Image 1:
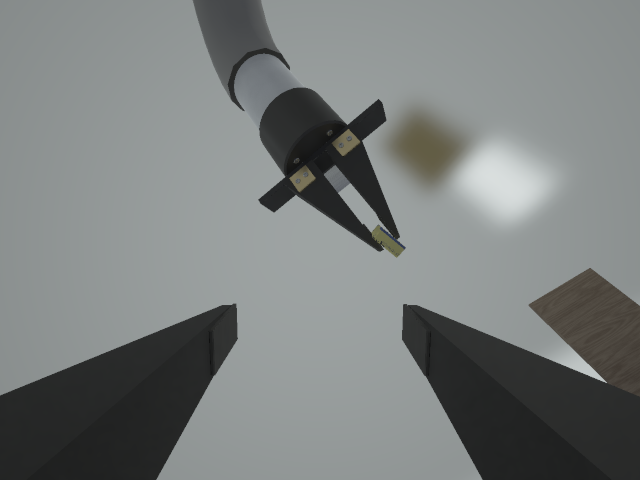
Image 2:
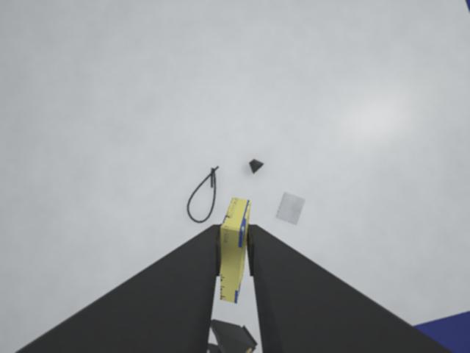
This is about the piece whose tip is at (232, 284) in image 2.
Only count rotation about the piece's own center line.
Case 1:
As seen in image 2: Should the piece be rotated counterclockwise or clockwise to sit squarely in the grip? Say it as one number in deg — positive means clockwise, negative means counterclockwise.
-13
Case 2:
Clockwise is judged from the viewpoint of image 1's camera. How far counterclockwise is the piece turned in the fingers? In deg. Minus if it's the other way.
13
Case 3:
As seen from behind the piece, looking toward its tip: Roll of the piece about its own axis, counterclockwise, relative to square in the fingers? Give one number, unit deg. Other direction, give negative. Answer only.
-13
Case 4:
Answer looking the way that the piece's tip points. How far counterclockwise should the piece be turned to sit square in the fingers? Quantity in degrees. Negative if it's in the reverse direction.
13
